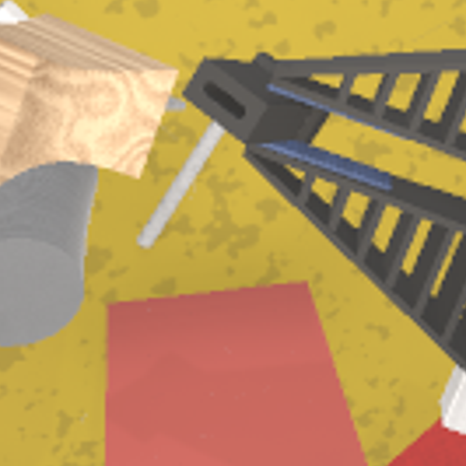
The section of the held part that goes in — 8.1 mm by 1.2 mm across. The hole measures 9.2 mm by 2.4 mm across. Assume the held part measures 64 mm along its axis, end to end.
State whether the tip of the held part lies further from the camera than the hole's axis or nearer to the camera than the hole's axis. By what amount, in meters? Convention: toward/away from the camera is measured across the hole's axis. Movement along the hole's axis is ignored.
nearer, 0.001 m
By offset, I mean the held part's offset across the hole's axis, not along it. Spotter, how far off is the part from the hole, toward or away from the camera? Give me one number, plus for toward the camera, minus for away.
+1 mm
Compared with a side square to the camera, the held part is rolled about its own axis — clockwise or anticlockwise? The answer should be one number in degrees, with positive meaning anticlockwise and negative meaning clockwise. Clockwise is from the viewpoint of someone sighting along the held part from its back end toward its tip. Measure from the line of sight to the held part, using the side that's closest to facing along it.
-18.6
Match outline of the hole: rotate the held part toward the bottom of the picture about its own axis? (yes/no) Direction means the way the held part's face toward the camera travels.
yes
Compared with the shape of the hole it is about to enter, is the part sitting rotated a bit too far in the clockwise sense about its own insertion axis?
No
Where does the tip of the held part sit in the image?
[165, 97]
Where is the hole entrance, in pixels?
[223, 100]
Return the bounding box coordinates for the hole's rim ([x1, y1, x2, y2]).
[203, 81, 244, 118]
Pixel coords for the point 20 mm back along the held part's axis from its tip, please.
[73, 93]
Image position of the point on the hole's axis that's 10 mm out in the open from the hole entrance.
[189, 99]
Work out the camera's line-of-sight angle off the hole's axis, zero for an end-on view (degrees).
31.3°
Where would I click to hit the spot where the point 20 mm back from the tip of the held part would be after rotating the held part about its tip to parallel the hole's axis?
[70, 95]
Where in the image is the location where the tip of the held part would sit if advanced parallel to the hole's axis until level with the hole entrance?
[231, 99]
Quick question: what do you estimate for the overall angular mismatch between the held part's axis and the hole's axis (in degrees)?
1.2°
